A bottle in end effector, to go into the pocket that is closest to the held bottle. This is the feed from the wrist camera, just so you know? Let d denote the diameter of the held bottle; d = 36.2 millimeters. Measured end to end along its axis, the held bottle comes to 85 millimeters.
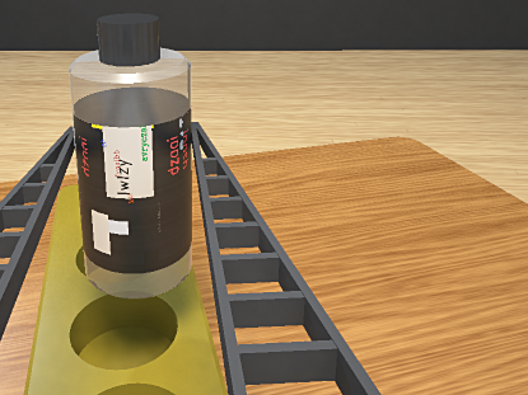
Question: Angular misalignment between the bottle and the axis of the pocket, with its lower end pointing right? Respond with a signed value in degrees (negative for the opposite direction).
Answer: -1
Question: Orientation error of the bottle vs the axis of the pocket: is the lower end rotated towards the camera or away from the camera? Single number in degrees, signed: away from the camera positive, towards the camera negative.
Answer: +1
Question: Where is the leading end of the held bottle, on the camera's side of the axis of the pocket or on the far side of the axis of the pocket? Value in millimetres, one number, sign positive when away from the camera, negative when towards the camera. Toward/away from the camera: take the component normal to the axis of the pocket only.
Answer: +3
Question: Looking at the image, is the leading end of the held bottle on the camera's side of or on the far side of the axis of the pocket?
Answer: Far side
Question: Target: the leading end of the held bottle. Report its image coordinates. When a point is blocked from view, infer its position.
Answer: (139, 266)
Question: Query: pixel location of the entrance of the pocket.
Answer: (124, 326)
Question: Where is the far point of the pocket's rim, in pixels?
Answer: (122, 291)
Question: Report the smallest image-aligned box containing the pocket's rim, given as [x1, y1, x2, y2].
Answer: [69, 290, 177, 369]
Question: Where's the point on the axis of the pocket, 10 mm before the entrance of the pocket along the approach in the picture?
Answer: (122, 302)
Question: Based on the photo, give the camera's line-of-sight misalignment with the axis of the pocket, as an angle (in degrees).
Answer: 49 degrees
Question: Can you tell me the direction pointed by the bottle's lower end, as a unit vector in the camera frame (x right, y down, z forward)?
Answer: [0.01, 0.95, 0.31]
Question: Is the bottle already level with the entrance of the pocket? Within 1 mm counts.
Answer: No
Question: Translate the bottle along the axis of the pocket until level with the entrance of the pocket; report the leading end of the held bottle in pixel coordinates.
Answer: (142, 317)
